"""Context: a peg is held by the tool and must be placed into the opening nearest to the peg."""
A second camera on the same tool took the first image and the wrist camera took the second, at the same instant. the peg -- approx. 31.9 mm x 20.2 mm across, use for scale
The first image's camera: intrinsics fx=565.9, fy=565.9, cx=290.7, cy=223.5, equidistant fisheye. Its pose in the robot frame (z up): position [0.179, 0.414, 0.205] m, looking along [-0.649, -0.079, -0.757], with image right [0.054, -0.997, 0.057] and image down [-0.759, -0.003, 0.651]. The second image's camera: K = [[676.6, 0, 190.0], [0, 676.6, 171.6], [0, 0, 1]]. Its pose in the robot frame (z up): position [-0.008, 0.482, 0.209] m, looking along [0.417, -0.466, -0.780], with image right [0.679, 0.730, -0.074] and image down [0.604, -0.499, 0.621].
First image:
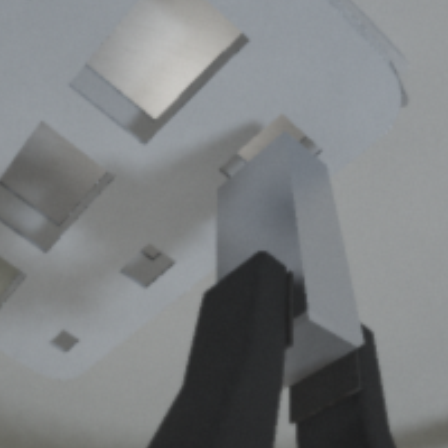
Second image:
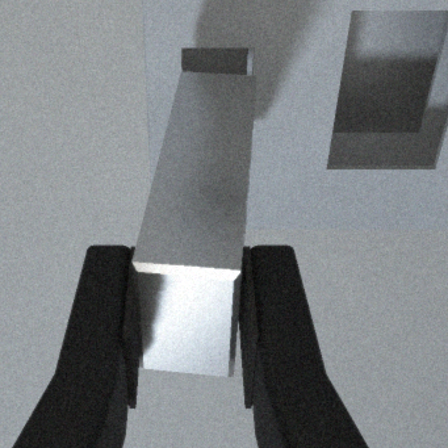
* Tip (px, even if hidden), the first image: [271, 174]
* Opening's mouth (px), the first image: [269, 160]
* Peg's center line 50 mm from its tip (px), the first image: [281, 288]
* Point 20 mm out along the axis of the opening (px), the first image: [268, 192]
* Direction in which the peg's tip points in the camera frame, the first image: [-0.08, -0.68, 0.73]
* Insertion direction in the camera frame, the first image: [-0.01, -0.61, 0.79]
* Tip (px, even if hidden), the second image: [217, 120]
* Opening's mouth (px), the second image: [216, 96]
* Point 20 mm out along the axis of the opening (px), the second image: [218, 136]
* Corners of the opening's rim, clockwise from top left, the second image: [181, 47], [254, 47], [248, 141], [182, 141]
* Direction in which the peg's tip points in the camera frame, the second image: [0.12, -0.61, 0.78]
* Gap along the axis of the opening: 10.8 mm
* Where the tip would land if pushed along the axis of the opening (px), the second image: [216, 100]
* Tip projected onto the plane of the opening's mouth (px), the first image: [272, 158]
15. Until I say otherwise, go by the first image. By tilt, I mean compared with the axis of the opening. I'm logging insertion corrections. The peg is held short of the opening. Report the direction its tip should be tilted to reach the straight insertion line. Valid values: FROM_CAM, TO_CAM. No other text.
FROM_CAM
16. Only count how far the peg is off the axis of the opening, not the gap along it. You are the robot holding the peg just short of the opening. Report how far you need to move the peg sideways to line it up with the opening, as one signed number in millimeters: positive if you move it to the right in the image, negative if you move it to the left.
-0.7 mm
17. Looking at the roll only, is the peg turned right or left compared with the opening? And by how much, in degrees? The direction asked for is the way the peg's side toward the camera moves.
0°
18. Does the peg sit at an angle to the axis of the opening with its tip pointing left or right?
Left
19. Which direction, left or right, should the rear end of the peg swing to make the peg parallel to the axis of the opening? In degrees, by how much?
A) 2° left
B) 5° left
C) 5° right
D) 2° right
B
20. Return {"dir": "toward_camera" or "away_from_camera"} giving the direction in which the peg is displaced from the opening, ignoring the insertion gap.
{"dir": "toward_camera"}
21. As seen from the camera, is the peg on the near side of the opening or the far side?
near
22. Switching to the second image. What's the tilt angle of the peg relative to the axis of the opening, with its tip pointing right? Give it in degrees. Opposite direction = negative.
7
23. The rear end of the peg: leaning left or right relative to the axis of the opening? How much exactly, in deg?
Left, 7°
